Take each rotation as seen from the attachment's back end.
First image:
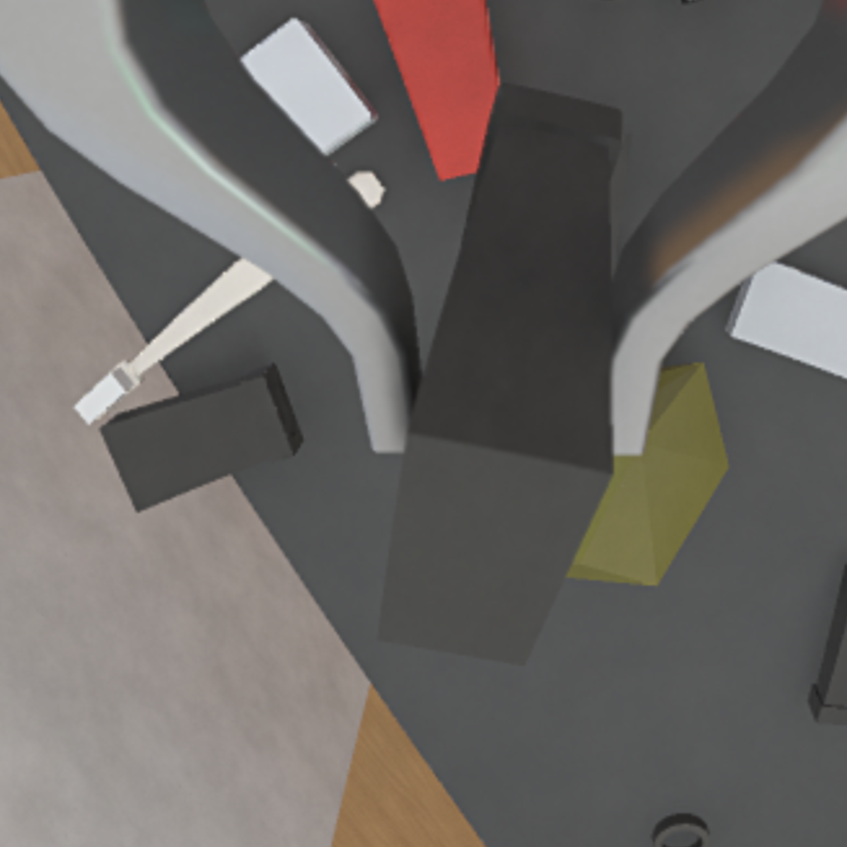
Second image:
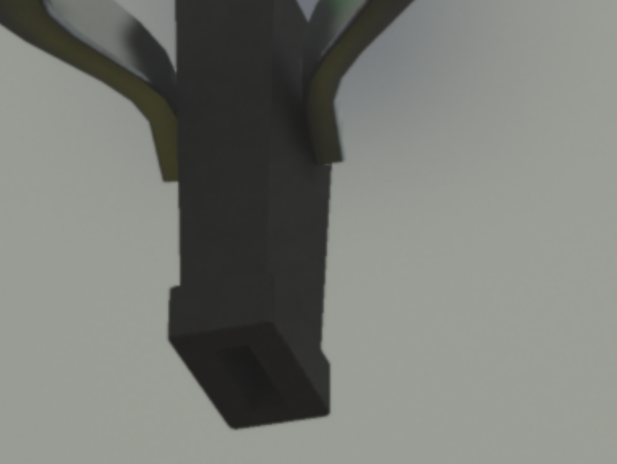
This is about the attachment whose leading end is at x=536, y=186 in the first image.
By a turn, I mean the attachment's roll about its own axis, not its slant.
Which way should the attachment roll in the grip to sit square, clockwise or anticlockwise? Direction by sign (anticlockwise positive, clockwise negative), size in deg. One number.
11
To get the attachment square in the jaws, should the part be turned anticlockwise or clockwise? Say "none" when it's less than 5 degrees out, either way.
anticlockwise
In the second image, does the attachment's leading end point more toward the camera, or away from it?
toward
